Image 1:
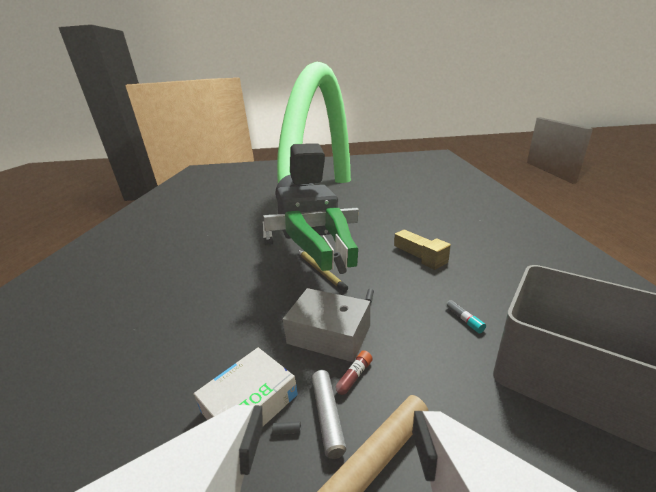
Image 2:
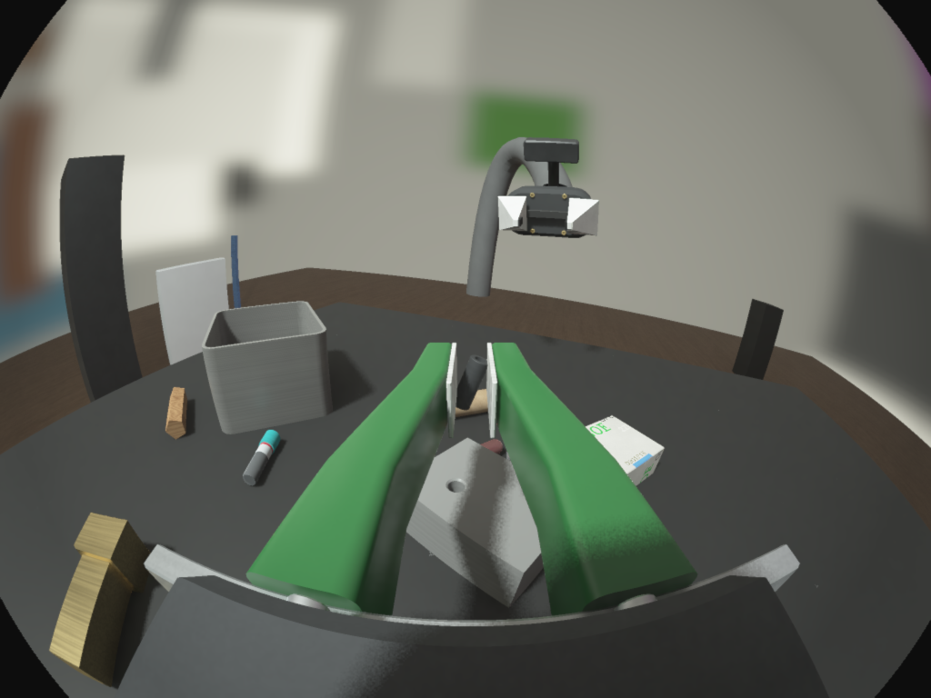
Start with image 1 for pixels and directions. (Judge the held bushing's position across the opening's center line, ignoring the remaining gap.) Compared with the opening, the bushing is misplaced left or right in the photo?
Right
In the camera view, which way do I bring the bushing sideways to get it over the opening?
To the left
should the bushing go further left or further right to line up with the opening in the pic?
further left
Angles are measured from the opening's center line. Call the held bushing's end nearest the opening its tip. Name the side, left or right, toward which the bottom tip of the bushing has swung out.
right
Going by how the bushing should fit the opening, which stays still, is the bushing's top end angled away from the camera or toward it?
The top end is angled 7 degrees toward the camera.
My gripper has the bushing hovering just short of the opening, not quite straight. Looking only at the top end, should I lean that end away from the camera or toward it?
Away from the camera.
